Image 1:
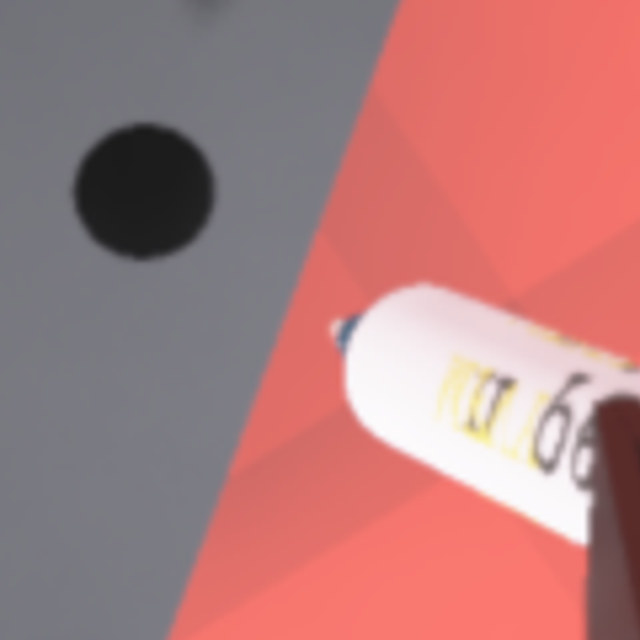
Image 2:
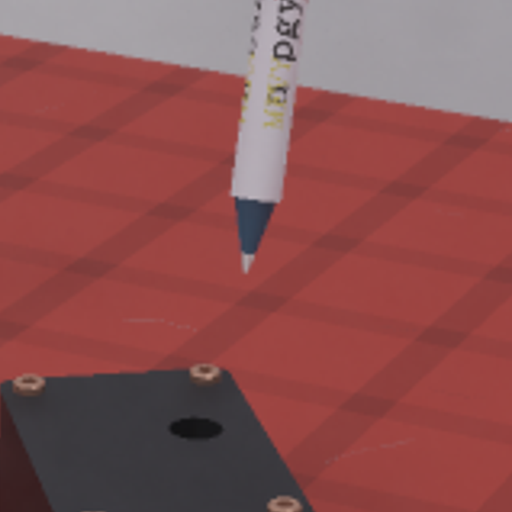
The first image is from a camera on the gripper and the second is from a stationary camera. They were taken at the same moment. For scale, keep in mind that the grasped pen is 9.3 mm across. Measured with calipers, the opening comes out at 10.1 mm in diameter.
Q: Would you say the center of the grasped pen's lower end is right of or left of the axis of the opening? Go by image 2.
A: Right
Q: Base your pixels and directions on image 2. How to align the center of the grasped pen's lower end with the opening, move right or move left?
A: Left
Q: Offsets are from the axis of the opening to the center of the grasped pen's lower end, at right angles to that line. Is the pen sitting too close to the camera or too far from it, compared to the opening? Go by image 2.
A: Too far
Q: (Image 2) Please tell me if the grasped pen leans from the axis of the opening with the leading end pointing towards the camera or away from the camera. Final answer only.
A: Towards
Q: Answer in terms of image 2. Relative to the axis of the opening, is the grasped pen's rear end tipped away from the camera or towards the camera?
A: Away
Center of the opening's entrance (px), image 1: x=144, y=192
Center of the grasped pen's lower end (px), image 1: x=338, y=328
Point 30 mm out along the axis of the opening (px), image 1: x=180, y=343
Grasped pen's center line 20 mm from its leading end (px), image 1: x=465, y=386
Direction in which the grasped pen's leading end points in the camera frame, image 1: [-0.23, 0.01, 0.97]
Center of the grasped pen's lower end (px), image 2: x=245, y=271
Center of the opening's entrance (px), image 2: x=196, y=428
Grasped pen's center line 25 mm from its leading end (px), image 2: x=263, y=137
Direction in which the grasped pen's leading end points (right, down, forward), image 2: [-0.13, 0.99, -0.01]
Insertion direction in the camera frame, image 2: [-0.05, 0.96, 0.27]
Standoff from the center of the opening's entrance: 0.0290 m
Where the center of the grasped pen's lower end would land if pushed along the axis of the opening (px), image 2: x=239, y=417
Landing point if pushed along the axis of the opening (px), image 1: x=284, y=183
